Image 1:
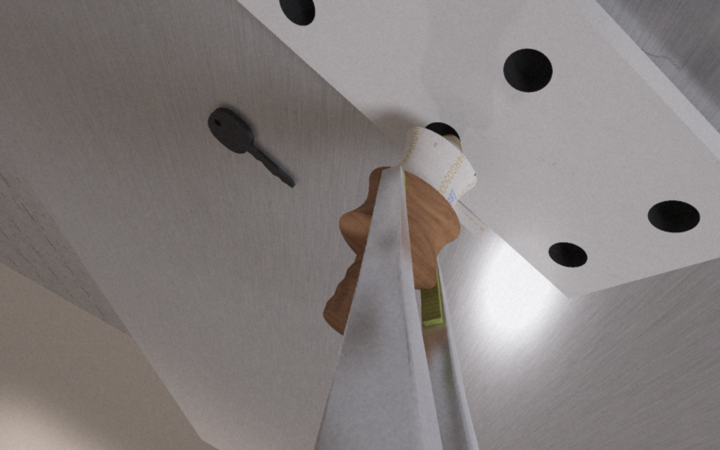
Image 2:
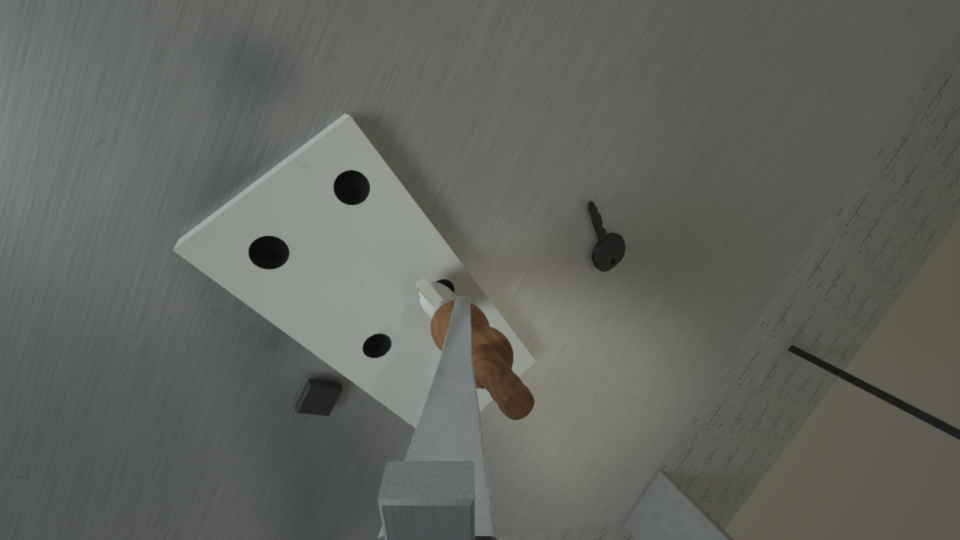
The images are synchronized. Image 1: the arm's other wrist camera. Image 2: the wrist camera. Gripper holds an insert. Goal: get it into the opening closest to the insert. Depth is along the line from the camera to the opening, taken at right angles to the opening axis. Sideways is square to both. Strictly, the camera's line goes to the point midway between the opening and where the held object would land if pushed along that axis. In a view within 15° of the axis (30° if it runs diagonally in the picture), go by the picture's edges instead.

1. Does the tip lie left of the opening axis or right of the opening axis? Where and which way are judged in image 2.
Left
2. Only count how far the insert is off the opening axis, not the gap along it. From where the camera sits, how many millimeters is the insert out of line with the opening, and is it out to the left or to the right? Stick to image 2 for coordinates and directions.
3.8 mm, to the left
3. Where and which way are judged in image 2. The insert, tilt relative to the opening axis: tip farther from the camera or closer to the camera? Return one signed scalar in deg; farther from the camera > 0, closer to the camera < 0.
0
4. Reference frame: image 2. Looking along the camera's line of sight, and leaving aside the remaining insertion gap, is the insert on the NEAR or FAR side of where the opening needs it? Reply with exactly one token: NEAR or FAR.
NEAR
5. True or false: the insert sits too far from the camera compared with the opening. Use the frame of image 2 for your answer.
False
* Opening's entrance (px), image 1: (441,138)
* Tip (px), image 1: (450,142)
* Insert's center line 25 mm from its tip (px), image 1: (423,189)
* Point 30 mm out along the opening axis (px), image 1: (408,194)
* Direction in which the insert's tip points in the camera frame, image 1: [0.45, -0.69, 0.57]
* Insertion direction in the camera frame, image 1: [0.45, -0.69, 0.57]
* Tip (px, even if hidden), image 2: (434,295)
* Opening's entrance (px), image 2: (441,292)
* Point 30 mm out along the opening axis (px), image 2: (466,322)
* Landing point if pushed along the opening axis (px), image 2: (432,293)
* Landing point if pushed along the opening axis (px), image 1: (453,138)
